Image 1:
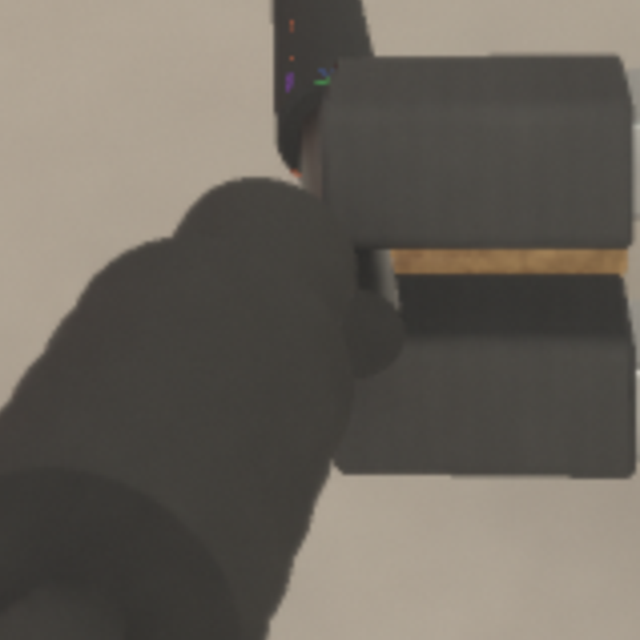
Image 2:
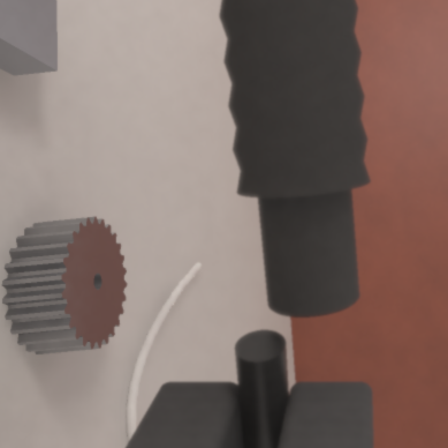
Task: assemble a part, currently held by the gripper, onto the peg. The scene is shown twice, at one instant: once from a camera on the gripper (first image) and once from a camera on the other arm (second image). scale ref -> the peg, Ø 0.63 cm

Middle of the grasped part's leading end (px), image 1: [265, 262]
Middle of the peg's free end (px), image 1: [357, 334]
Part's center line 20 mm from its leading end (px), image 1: [185, 412]
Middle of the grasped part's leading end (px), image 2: [314, 300]
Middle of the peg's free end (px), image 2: [260, 345]
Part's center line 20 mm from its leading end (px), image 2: [301, 149]
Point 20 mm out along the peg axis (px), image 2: [249, 194]
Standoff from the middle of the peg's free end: 2.6 mm
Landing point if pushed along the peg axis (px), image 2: [314, 317]
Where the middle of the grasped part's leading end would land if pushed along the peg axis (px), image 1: [265, 248]
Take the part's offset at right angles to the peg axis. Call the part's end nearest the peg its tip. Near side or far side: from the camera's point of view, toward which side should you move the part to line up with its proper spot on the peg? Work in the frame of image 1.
Far side
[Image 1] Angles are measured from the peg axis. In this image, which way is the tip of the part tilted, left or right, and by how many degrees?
Right, 13.1 degrees
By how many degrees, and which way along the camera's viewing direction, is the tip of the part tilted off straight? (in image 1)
4.0° toward the camera
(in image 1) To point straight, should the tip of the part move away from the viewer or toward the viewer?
away
